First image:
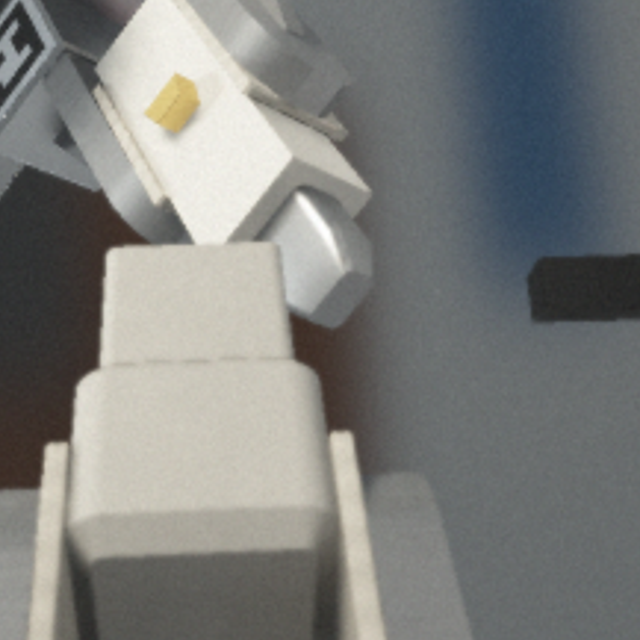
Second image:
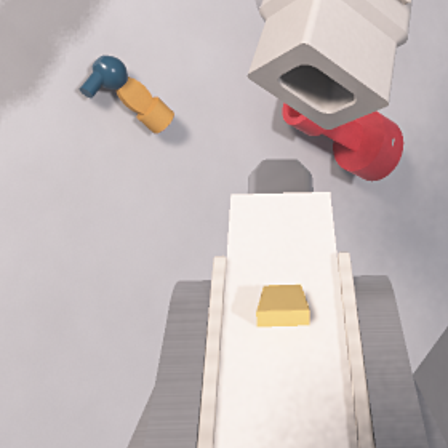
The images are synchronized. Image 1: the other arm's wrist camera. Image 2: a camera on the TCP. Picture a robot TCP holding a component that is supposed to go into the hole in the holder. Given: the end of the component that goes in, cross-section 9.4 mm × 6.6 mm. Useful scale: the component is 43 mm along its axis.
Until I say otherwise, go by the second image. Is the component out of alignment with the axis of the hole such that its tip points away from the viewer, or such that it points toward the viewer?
away
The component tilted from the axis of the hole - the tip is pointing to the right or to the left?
left
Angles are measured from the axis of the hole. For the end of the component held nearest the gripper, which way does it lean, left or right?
right
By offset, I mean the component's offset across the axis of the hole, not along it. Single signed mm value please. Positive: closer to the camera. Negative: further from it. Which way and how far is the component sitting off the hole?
-14.0
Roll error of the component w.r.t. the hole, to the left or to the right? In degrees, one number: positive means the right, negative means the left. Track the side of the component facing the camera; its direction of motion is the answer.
-42
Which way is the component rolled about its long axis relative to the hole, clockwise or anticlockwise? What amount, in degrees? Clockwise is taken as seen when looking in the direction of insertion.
42° anticlockwise
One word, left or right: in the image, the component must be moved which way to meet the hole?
right
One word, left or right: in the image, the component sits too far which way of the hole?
left
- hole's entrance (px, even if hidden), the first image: (195, 317)
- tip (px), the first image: (342, 299)
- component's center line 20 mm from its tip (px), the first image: (246, 162)
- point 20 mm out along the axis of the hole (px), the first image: (190, 151)
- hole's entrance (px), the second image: (316, 90)
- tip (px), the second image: (280, 169)
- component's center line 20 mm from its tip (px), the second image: (282, 294)
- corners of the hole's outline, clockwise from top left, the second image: (274, 80), (307, 62), (359, 99), (325, 114)
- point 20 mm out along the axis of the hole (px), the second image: (284, 228)
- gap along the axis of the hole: 0.62 cm
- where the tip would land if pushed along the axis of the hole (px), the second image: (289, 133)
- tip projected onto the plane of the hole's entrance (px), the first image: (352, 357)
